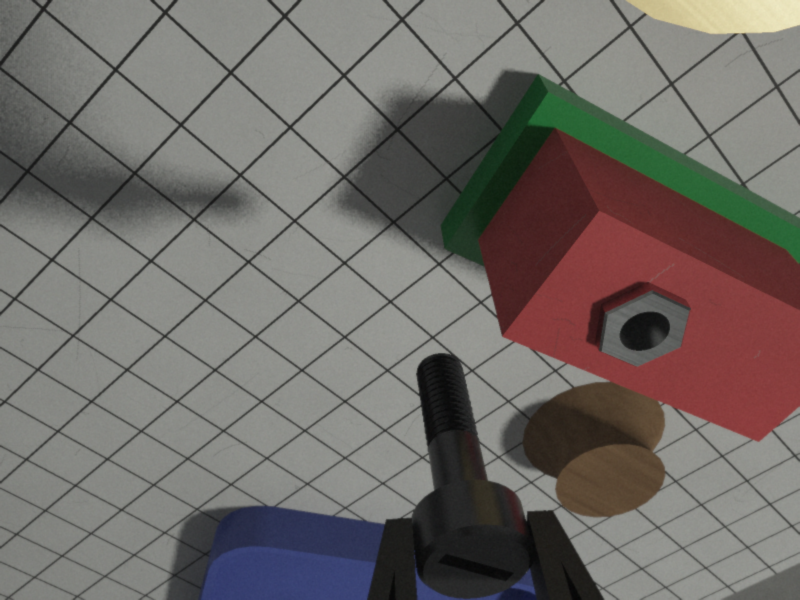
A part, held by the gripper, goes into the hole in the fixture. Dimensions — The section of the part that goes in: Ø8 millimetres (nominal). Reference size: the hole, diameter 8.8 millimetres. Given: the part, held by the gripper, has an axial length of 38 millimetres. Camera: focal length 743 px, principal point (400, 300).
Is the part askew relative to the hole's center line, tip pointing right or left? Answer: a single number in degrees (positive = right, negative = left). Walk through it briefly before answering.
Tip at (439, 369)
30 mm back along its center line: (466, 516)
If it were straight, that would be at (458, 517)
The difference has a component of 8.1 px right
At about 7.31 px/mm, that's 8.1 / 7.31 = 1.1 mm
Its rear end leans asin(1.1 / 30) = 2° that way, so its tip points left
=> -2

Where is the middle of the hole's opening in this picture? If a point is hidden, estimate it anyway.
(644, 331)

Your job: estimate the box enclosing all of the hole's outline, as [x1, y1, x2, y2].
[619, 311, 670, 350]

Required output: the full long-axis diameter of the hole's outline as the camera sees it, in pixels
52

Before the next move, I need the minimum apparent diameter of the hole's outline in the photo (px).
37

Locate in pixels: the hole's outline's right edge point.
(669, 324)

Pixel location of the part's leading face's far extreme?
(446, 385)

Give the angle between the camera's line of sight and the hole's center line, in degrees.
43

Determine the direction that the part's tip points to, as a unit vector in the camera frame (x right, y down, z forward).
[-0.08, -0.59, 0.81]

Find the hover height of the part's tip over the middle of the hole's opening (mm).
6.8

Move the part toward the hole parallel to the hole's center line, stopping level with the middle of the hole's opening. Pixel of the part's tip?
(435, 344)

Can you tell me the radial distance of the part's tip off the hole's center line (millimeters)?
36.7
